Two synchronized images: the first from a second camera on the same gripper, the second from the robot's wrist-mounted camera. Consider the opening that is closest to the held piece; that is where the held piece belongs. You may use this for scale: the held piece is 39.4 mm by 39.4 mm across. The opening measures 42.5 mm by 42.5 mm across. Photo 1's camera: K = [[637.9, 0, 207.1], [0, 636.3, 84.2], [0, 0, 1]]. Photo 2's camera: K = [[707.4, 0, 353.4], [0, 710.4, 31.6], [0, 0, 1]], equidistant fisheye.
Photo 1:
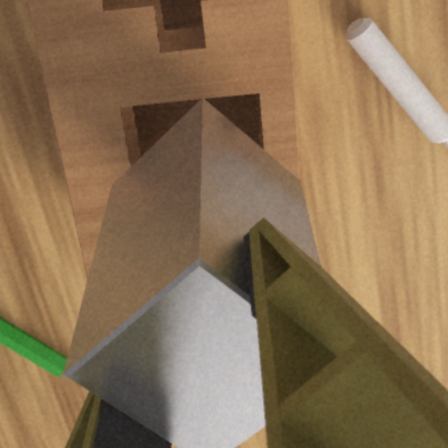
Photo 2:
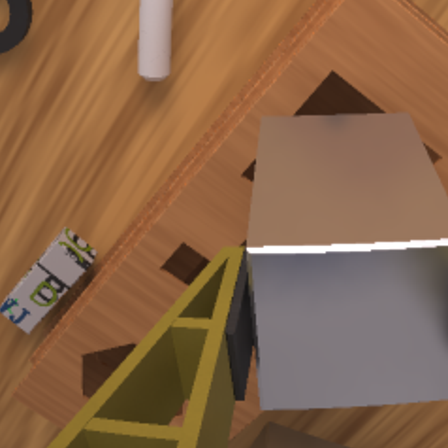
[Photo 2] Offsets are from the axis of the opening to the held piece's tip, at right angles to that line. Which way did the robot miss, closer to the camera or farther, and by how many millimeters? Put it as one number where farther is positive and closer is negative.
-2 mm
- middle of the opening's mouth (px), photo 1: (197, 161)
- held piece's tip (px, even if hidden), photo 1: (205, 181)
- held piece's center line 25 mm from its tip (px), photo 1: (205, 233)
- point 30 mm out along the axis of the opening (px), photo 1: (196, 215)
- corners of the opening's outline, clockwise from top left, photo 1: (119, 107), (259, 93), (269, 212), (139, 225)
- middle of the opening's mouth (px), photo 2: (341, 167)
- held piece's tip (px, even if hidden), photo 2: (335, 180)
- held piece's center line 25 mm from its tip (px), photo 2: (342, 223)
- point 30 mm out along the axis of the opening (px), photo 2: (345, 216)
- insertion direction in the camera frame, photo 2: [-0.05, -0.24, 0.97]
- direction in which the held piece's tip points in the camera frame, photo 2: [-0.08, -0.22, 0.97]
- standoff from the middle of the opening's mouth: 12 mm
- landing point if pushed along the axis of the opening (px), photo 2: (334, 162)
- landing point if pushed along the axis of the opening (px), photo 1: (205, 161)
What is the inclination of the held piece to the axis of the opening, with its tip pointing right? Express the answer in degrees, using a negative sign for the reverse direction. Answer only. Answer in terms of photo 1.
1
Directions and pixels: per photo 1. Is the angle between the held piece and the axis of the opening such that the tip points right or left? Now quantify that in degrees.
1° right
